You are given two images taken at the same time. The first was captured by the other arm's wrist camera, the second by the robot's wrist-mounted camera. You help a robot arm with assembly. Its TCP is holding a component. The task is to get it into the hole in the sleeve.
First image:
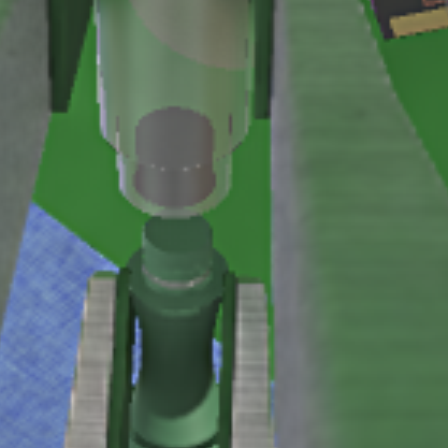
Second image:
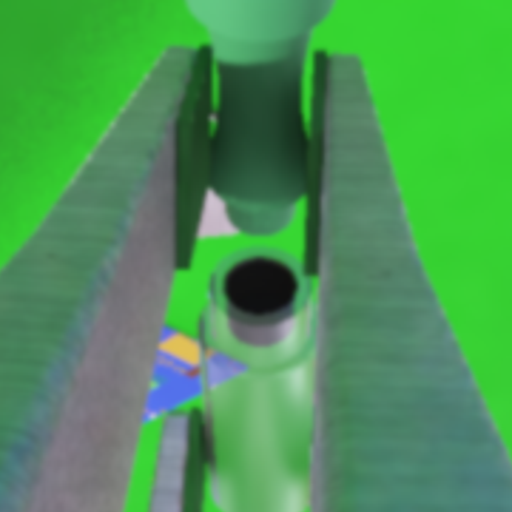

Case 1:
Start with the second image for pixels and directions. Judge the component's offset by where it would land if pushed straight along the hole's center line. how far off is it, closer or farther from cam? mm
farther, 2.3 mm
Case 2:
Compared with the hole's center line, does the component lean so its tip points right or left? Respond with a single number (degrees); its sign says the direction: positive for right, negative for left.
0
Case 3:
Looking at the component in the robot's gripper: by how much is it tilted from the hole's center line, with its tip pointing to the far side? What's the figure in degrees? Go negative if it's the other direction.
1
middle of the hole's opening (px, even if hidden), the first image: (174, 179)
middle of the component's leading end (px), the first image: (177, 230)
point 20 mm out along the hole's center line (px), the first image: (175, 325)
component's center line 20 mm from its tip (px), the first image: (176, 365)
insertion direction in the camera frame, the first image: [0.02, -0.86, -0.51]
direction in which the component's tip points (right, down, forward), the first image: [0.03, -0.86, -0.50]
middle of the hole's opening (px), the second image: (260, 285)
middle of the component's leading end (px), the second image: (260, 211)
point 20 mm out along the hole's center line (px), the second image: (259, 147)
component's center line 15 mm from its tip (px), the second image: (260, 101)
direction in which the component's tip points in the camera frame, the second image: [-0.03, 0.75, 0.66]
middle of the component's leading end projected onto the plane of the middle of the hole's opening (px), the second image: (260, 267)
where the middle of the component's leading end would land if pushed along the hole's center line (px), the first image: (177, 163)
